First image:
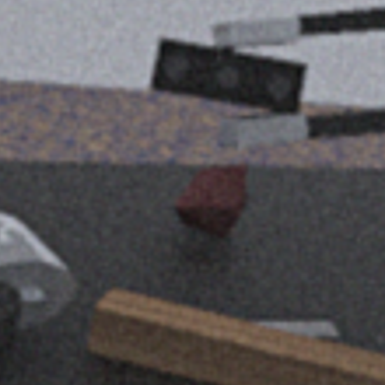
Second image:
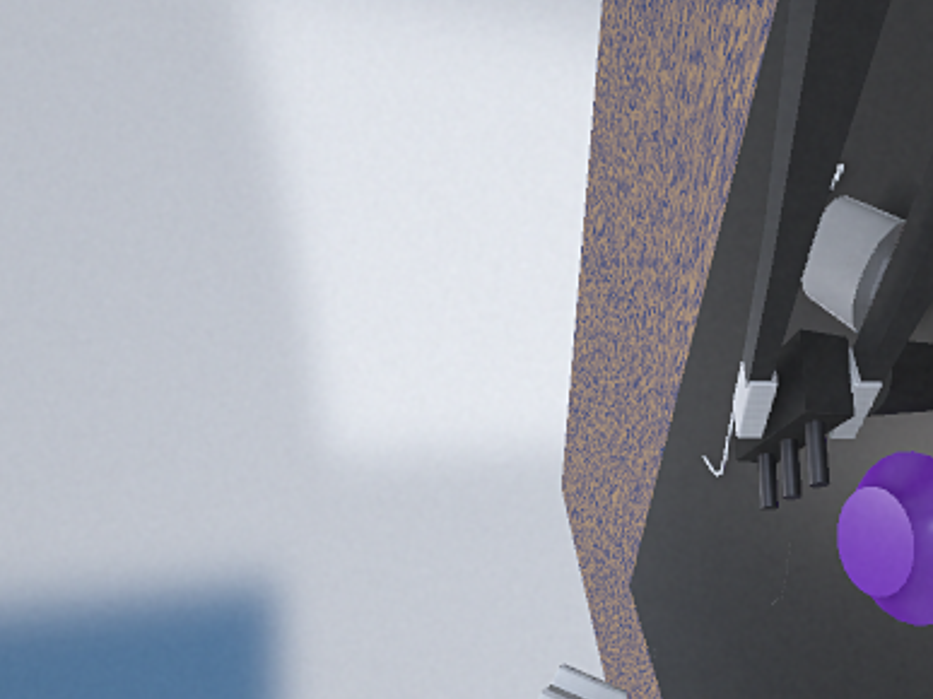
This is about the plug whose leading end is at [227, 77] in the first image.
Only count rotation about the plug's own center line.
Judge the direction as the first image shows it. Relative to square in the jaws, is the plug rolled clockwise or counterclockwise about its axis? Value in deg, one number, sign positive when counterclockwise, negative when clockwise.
-15
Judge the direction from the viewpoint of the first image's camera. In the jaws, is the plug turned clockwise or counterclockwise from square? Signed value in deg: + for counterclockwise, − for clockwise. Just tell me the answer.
-15
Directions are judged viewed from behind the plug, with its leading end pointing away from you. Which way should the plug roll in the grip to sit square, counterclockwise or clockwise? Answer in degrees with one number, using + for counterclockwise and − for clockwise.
-15
